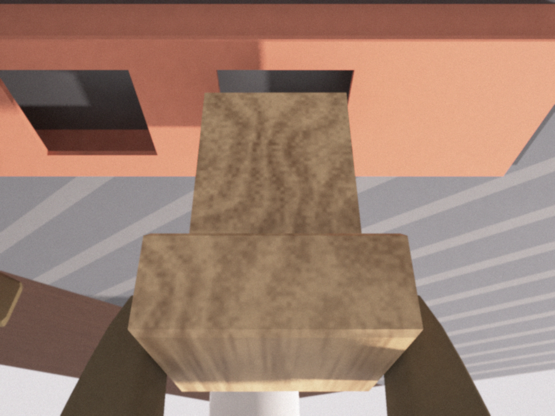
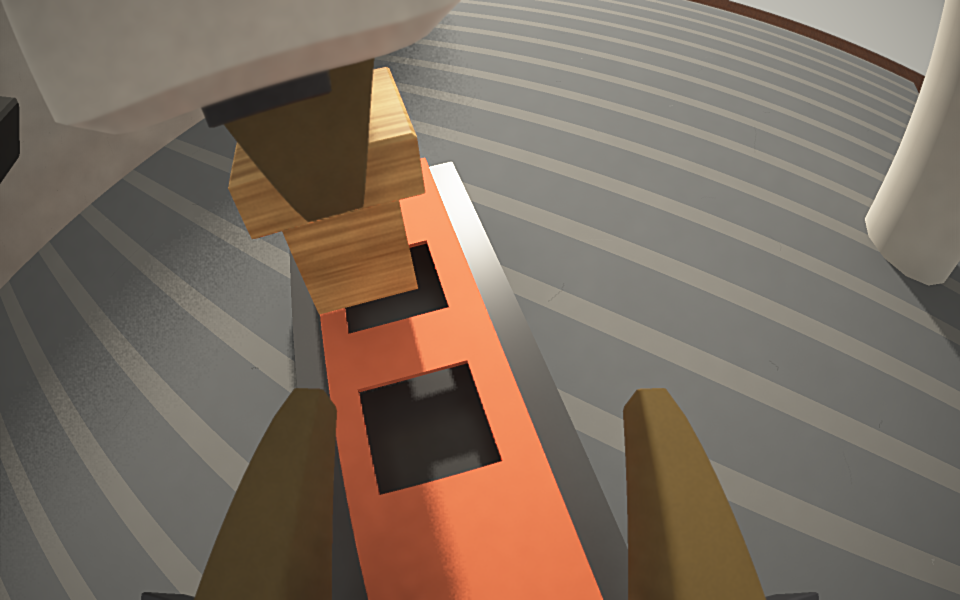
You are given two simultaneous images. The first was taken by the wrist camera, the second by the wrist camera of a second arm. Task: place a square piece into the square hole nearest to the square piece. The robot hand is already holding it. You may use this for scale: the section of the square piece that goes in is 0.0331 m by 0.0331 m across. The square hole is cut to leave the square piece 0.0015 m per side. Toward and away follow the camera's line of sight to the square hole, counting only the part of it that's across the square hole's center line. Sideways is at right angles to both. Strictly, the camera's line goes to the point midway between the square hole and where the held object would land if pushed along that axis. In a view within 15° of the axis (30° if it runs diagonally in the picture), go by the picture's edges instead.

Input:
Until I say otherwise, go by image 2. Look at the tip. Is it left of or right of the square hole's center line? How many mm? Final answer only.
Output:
left, 7.8 mm

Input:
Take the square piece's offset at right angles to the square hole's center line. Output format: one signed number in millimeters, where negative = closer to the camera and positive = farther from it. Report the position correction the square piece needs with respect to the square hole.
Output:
2.1
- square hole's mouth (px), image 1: (284, 117)
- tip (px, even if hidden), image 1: (275, 136)
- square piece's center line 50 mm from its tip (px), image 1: (275, 321)
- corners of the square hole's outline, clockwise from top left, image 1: (216, 69), (354, 69), (338, 155), (227, 155)
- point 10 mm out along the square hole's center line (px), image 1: (284, 144)
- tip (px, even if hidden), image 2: (362, 268)
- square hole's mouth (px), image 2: (389, 283)
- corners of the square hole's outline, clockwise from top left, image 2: (337, 262), (426, 240), (449, 307), (348, 333)
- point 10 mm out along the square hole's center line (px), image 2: (384, 264)
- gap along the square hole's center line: 13.6 mm
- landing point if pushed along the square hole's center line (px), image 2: (370, 293)
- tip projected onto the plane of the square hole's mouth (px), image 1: (275, 98)

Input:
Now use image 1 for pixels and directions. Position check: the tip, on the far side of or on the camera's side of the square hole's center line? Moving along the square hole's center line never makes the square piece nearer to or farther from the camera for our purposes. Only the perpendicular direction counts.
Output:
camera's side

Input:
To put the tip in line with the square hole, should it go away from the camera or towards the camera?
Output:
away
